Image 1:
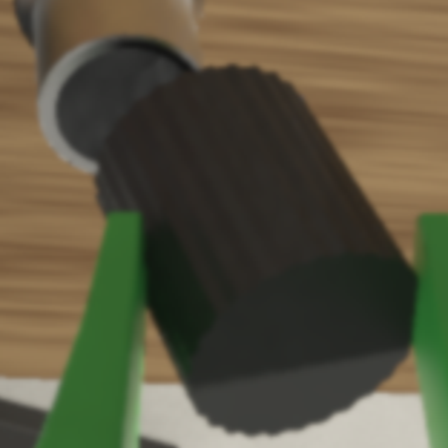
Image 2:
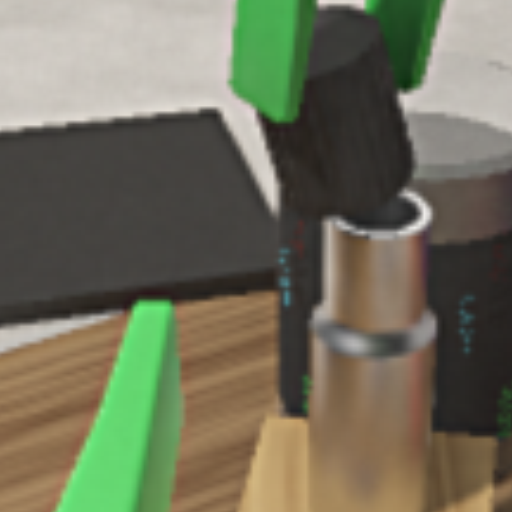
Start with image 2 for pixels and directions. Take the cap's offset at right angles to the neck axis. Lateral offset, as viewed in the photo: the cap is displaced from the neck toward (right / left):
Left

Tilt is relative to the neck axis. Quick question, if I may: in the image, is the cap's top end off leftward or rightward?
It is off 15° leftward.

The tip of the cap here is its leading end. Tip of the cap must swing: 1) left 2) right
1

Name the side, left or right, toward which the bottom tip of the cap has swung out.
right

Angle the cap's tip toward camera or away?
toward

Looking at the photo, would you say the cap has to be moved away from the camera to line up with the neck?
Yes

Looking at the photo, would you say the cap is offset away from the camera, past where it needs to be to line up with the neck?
No
